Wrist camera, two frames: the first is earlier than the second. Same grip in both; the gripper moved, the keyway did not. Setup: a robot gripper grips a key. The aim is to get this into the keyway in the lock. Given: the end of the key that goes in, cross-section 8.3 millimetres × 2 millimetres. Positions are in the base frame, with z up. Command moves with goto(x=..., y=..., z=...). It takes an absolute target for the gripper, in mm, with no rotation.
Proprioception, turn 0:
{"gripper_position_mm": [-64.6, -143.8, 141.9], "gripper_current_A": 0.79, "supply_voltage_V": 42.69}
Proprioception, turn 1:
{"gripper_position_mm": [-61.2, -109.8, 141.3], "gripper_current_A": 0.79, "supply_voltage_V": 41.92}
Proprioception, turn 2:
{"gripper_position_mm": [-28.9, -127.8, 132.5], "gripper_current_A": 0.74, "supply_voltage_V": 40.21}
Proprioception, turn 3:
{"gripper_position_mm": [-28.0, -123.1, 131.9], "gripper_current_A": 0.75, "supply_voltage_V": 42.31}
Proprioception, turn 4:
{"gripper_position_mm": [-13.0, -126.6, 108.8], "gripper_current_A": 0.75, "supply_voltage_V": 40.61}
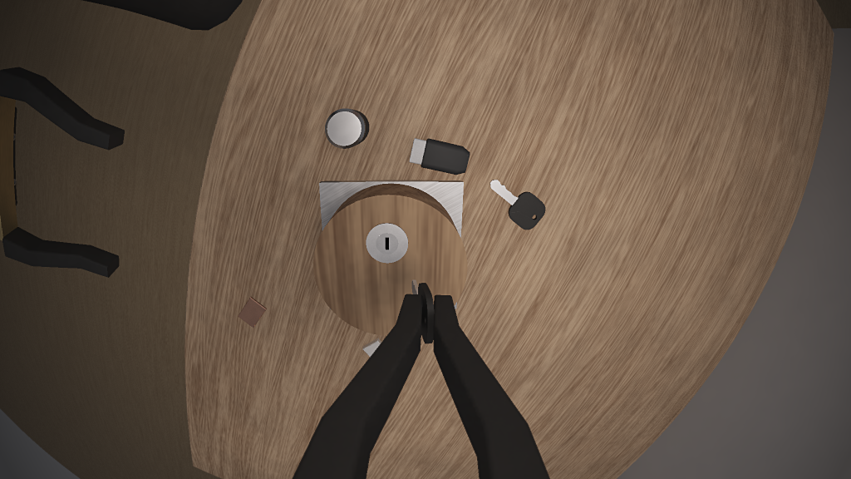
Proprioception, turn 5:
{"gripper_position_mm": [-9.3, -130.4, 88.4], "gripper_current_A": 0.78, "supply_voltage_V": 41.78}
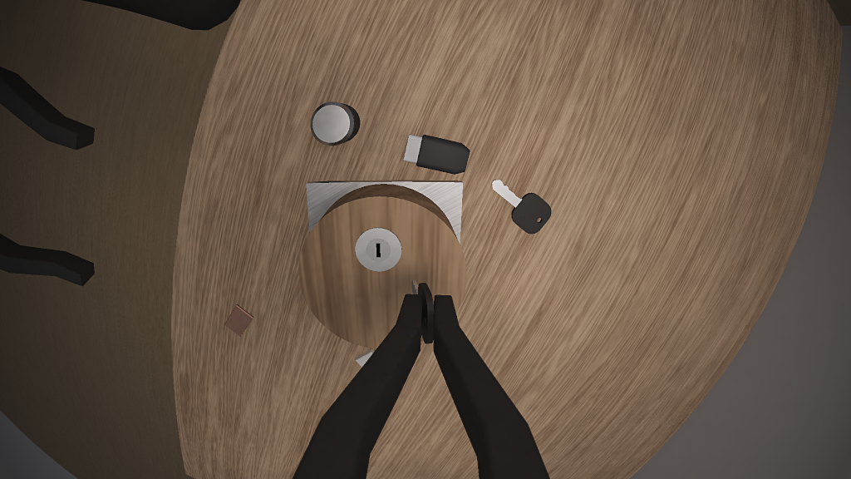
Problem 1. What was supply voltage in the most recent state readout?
41.78 V
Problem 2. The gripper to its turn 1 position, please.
goto(x=-61.2, y=-109.8, z=141.3)
